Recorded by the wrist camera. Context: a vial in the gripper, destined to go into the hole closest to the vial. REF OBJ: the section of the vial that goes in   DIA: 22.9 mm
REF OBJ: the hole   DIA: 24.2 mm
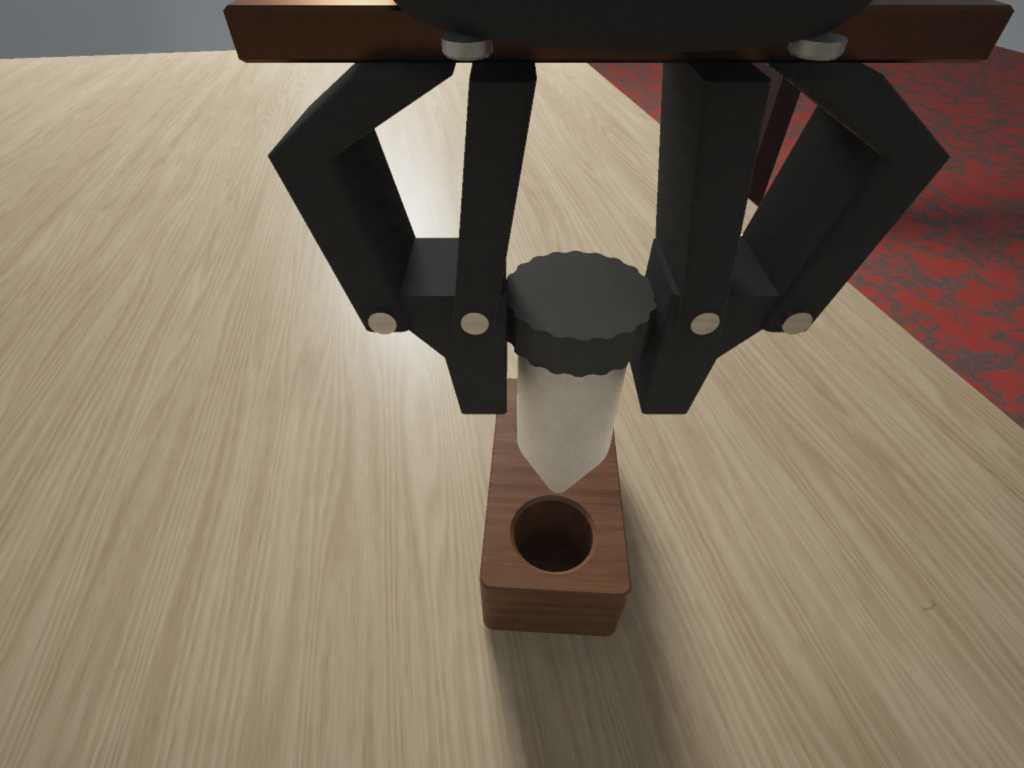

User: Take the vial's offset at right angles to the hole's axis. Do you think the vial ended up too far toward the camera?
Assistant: No
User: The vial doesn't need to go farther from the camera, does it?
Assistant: No, it doesn't.
